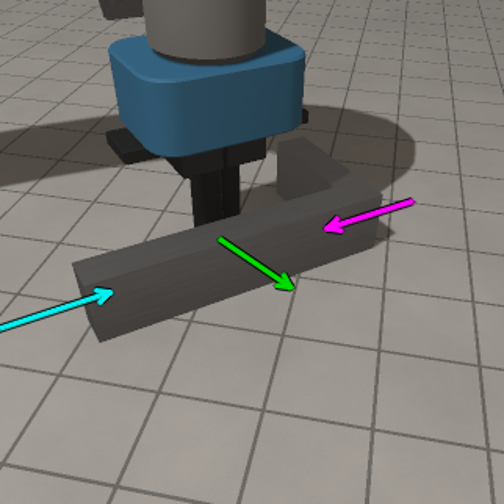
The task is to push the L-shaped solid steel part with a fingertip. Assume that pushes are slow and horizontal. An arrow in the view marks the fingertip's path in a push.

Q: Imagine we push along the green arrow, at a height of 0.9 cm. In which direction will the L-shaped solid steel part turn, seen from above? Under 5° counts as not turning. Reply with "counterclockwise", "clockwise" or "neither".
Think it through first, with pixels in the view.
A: The push goes from (220, 239) to (290, 287).
In the view, it goes mostly right.
The center of mass is at (264, 233). Projected to the push's height, it's at (264, 245).
The push's line passes below the center of mass.
Pushing right, below the center of mass, turns it counterclockwise.
Answer: counterclockwise
